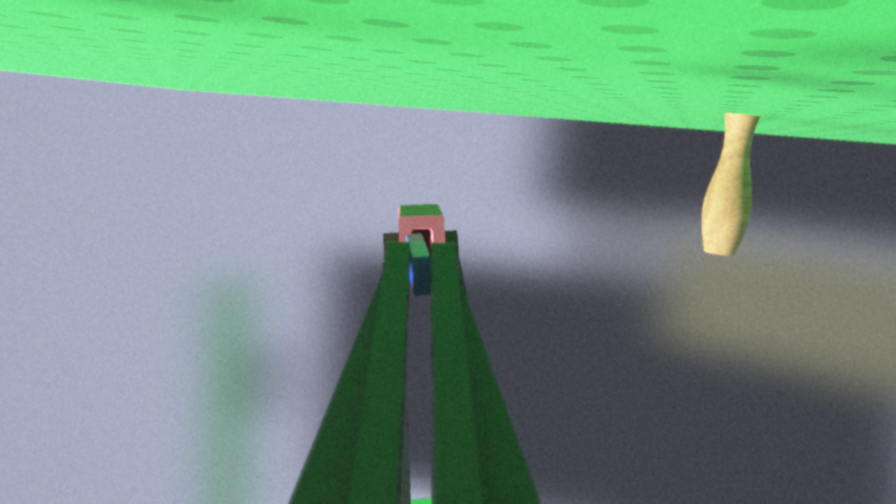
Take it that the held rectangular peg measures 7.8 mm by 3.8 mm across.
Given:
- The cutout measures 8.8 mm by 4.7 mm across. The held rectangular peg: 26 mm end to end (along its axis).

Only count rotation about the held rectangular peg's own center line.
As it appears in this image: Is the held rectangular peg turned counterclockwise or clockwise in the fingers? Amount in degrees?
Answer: counterclockwise, 4°
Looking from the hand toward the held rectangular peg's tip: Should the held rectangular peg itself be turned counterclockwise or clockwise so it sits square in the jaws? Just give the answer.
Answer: clockwise
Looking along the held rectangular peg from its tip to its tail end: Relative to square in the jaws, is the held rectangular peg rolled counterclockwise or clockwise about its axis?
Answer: clockwise
